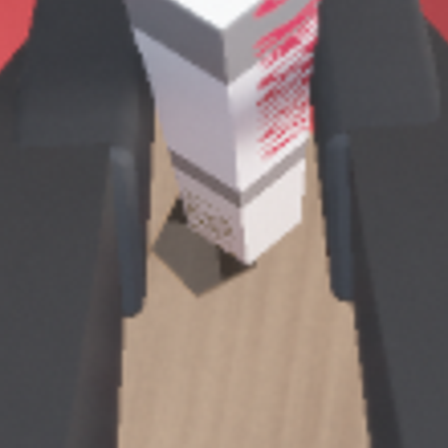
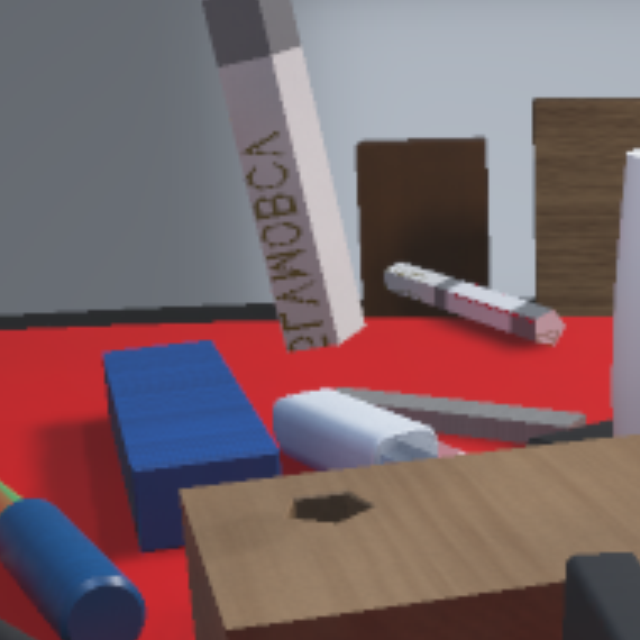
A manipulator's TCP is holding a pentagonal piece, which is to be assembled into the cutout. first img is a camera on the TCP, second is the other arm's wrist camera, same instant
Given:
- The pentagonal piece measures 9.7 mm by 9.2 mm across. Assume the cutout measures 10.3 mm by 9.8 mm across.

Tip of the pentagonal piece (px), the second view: [321, 336]
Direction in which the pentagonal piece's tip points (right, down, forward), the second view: [0.20, 0.88, 0.42]
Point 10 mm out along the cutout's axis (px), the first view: [220, 227]
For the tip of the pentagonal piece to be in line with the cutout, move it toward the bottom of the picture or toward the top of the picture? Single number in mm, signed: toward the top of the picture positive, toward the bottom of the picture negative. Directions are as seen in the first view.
-0.4
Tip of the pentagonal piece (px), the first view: [244, 207]
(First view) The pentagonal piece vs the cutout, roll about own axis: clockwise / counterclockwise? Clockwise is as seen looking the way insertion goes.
Counterclockwise
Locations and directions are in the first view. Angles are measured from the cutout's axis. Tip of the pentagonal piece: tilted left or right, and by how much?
Right by 10°
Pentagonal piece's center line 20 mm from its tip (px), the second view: [280, 165]
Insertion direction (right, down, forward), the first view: [-0.26, 0.28, 0.92]
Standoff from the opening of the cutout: 20.2 mm
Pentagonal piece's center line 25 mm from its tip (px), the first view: [240, 157]
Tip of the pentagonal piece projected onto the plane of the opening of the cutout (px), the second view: [331, 504]
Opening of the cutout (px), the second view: [327, 506]
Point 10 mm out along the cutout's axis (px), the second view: [322, 424]
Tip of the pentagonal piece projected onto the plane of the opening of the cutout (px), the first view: [211, 236]
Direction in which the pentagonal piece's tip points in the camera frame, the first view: [-0.08, 0.29, 0.95]
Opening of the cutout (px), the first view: [205, 240]
